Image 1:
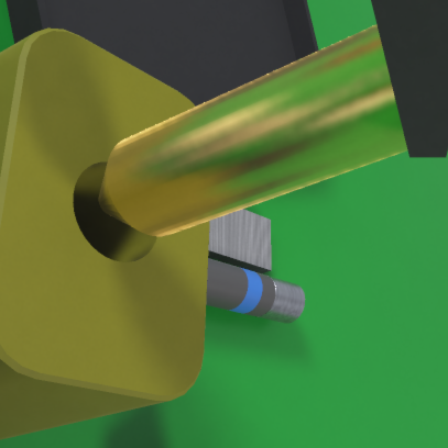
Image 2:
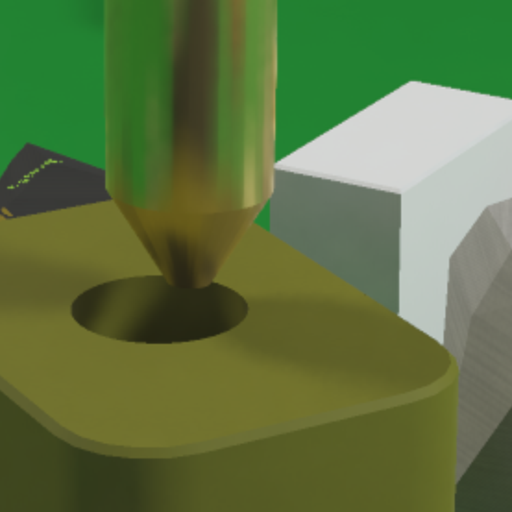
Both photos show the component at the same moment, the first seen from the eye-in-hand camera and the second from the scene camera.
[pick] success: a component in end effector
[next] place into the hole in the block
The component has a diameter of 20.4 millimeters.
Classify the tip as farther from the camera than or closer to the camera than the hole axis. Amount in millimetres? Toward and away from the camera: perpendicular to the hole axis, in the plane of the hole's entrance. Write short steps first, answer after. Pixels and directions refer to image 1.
Image 1: tip at (110, 202), hole at (118, 211)
Image 2: tip at (189, 280), hole at (159, 308)
Let g be the gap along the axis, d the offset away from image 1's camera, and s the offset downward in image 1
s ≈ -2.4 mm
In image 1 it looks -0.6 mm out along the axis: 0.69 g + 0.72 d + 0.01 s = -0.6
In image 2 it looks 3.4 mm out along the axis: 0.92 g - 0.35 d + 0.17 s = 3.4
Solving: g = 2.8 mm, d = -3.5 mm
Answer: closer, 3.5 mm
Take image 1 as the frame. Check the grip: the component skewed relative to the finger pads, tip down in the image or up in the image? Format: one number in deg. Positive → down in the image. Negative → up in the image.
-3
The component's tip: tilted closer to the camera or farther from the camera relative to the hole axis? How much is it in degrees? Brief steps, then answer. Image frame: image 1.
If it were straight, the component would be seen about 43° from end-on
It's seen about 41° from end-on
Its rear end leans 43 - 41 = 2° closer to the camera, so its tip points farther from the camera
Answer: farther, 2°
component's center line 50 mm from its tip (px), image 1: (296, 126)
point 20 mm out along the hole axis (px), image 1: (187, 184)
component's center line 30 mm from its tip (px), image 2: (190, 45)
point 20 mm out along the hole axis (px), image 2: (157, 155)
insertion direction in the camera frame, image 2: [-0.05, 0.90, 0.44]
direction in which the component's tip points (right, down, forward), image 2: [-0.06, 0.91, 0.40]
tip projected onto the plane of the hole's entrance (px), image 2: (189, 301)
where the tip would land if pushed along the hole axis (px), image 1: (101, 205)
